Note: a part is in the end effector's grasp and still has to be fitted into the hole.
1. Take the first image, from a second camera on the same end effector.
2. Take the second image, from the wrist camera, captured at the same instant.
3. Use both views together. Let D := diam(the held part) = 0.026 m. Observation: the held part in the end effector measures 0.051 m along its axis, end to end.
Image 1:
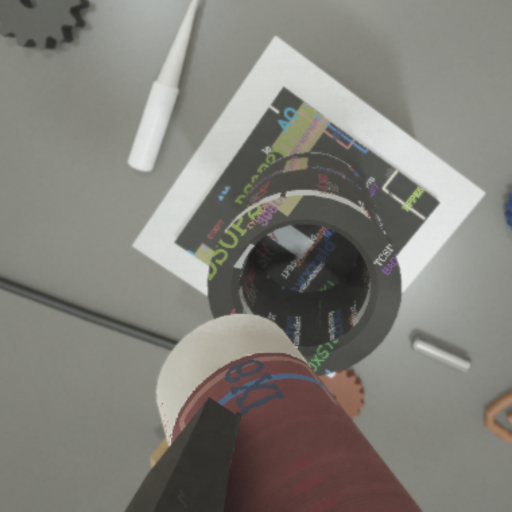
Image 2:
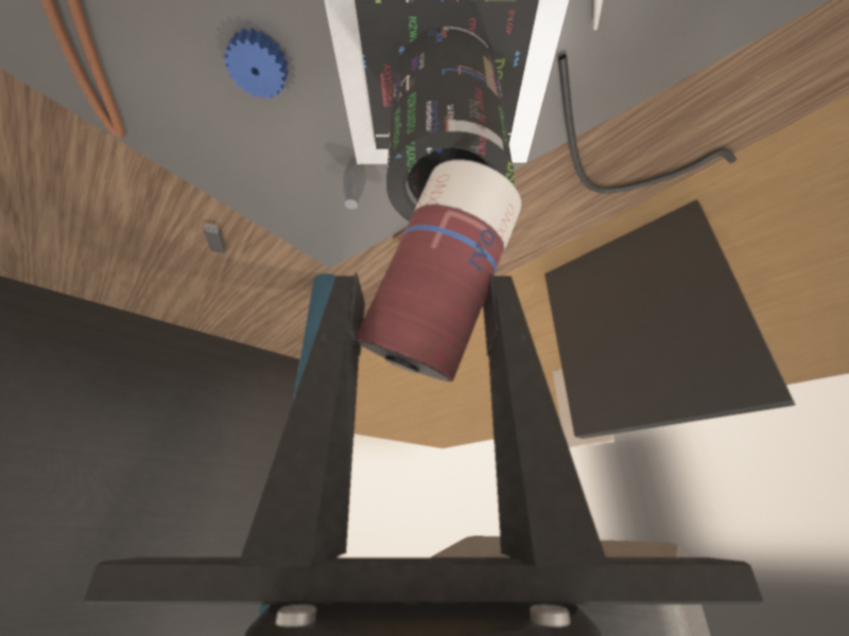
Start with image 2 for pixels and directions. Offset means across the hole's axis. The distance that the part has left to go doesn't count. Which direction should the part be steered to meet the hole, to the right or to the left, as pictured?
It should be steered to the left.
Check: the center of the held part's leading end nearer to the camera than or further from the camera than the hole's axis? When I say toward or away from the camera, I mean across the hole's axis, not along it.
nearer
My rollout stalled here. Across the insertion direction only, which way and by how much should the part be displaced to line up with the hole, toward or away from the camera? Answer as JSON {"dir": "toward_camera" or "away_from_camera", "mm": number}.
{"dir": "away_from_camera", "mm": 15}
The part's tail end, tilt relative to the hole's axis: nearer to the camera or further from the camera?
further
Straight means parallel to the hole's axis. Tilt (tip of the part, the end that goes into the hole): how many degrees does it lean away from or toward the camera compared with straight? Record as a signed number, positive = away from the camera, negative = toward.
-11°
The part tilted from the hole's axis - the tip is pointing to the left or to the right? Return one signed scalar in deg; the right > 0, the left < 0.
+24
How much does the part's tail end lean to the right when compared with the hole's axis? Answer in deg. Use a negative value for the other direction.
-24
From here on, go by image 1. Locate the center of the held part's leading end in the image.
(228, 377)
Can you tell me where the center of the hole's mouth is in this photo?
(304, 289)
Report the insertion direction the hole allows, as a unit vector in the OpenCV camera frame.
[0.02, -0.22, 0.97]
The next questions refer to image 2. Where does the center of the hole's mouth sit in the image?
(449, 188)
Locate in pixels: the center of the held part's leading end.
(475, 193)
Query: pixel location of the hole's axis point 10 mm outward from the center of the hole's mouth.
(450, 210)
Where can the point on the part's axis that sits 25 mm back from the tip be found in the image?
(441, 272)
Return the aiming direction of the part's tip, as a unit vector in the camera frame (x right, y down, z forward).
[0.38, -0.89, 0.23]
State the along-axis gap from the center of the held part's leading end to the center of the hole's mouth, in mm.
19
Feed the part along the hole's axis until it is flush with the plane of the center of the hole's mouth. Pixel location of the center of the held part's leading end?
(471, 148)
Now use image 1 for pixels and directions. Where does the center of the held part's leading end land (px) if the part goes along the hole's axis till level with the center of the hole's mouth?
(243, 327)
